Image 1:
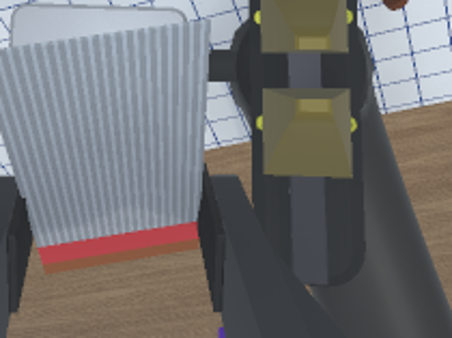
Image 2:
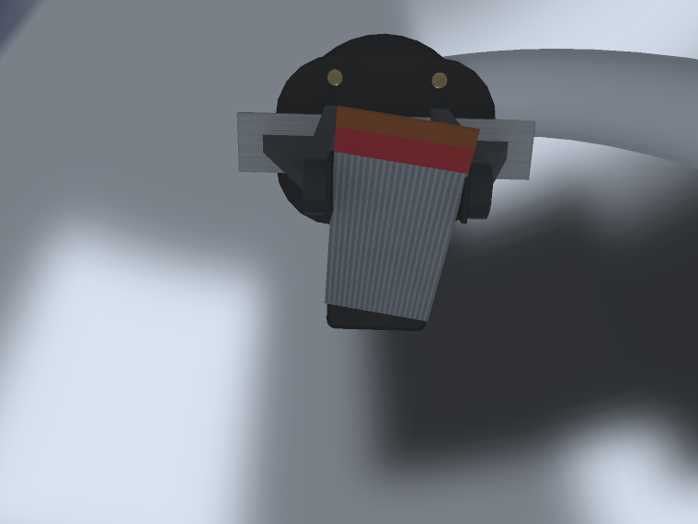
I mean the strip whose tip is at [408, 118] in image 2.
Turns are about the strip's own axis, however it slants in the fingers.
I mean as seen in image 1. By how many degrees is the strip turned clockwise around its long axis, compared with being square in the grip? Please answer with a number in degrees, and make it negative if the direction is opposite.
-8

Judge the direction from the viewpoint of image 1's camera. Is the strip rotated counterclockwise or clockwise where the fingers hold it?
counterclockwise

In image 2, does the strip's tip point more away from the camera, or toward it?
toward
